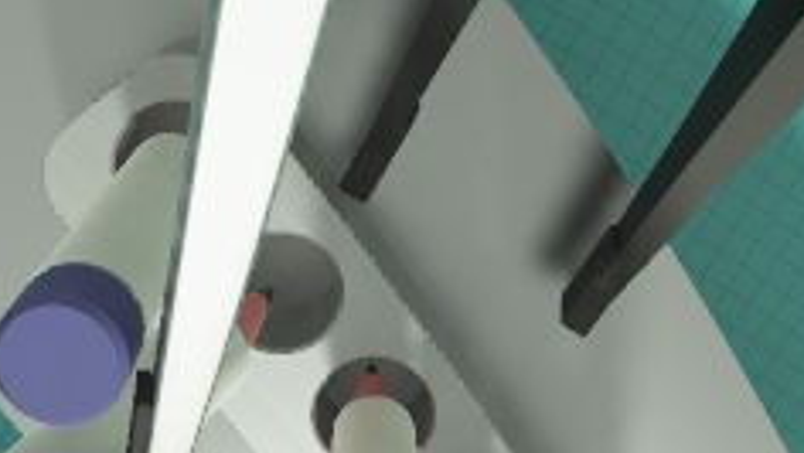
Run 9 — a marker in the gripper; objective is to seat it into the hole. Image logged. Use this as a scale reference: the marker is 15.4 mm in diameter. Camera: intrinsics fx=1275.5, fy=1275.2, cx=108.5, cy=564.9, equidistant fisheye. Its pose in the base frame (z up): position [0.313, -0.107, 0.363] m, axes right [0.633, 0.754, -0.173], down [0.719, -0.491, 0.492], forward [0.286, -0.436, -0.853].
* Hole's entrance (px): [279, 293]
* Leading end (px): [270, 291]
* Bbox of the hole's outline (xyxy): [217, 233, 340, 350]
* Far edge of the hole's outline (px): [268, 349]
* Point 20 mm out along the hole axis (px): [273, 327]
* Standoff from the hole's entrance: 4.7 mm
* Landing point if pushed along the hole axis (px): [271, 284]
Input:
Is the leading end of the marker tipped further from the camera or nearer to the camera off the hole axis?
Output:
Nearer
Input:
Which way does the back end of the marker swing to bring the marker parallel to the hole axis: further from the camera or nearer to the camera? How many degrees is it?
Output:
Nearer, 2.3°
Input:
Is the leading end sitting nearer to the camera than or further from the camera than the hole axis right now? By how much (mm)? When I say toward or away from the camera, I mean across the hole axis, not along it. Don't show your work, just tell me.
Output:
Nearer, 1.5 mm
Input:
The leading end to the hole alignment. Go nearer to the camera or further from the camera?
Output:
Further
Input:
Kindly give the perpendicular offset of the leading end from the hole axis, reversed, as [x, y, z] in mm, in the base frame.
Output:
[2.2, 0.0, 0.0]
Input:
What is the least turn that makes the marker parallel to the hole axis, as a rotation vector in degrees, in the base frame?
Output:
[-11, 9, 0]
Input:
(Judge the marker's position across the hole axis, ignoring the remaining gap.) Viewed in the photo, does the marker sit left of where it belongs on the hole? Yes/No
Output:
Yes
